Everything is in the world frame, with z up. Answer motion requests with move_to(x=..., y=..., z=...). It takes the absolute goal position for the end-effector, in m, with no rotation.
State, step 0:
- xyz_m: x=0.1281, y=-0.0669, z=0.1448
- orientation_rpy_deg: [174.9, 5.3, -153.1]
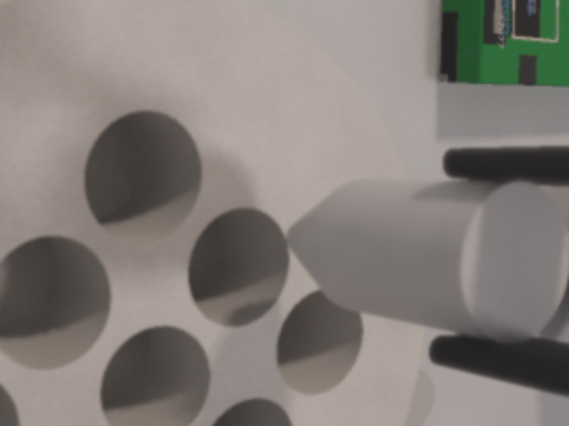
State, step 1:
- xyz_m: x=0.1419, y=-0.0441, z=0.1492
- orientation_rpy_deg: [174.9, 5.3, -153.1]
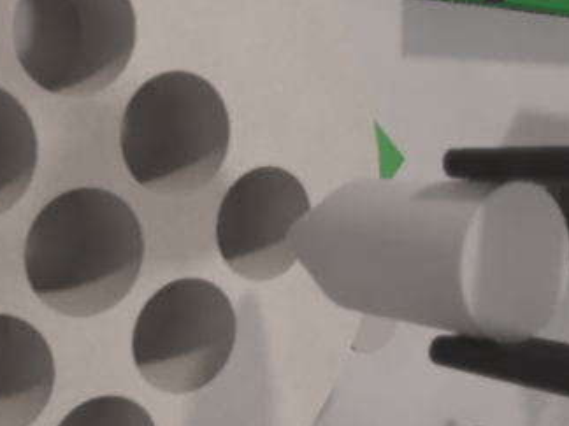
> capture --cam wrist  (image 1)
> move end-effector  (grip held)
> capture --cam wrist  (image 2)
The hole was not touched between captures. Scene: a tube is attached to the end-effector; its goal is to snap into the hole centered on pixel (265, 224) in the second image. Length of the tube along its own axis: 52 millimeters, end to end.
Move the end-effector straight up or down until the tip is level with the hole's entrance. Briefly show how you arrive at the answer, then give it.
Now at x=0.1419, y=-0.0441, z=0.1492
Move by x=0.0000, y=0.0000, z=-0.0129
x: 0.1419 + 0.0000 = 0.1419
y: -0.0441 + 0.0000 = -0.0441
z: 0.1492 - 0.0129 = 0.1363
Answer: move_to(x=0.1419, y=-0.0441, z=0.1363)
